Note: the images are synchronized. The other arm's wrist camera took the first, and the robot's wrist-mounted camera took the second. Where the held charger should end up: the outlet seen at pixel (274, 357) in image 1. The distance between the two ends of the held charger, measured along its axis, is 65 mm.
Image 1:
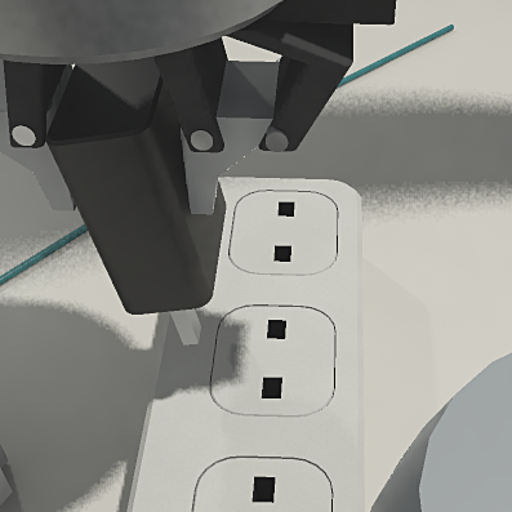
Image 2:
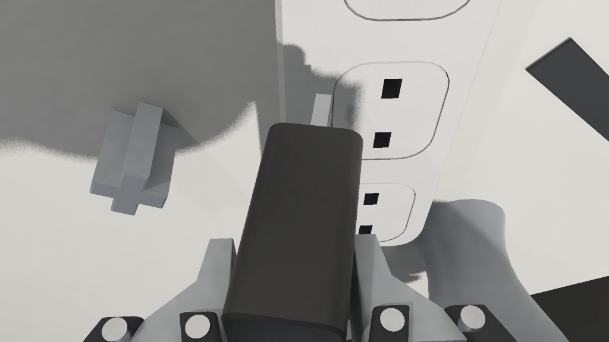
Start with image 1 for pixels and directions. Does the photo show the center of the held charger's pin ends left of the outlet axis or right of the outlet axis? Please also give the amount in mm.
left, 19.4 mm
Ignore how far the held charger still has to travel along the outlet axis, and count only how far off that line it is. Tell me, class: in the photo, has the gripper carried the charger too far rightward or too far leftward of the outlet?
It has carried it too far leftward.
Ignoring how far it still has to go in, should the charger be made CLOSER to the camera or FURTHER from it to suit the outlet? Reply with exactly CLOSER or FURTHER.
CLOSER
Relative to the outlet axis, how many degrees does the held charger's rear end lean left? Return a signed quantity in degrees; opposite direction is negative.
10
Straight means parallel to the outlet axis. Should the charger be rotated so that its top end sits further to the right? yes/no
yes
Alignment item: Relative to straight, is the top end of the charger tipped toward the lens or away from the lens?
The top end is tipped 2° away from the lens.
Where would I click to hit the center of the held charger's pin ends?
[197, 308]
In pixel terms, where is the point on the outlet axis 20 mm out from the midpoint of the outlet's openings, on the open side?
[272, 303]
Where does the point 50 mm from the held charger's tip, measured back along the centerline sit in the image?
[136, 143]
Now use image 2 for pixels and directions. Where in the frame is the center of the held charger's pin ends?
[322, 130]
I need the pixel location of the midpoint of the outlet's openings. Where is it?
[386, 115]
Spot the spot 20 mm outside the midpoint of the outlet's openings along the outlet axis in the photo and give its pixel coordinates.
[396, 166]
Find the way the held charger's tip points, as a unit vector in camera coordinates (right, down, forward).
[0.14, -0.77, 0.62]
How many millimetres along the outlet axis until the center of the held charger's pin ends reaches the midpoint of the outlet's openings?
11.7 mm
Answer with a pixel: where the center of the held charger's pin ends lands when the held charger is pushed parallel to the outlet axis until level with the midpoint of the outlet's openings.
[319, 101]
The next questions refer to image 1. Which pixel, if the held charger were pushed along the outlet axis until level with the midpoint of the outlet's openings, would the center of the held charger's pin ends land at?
[202, 338]
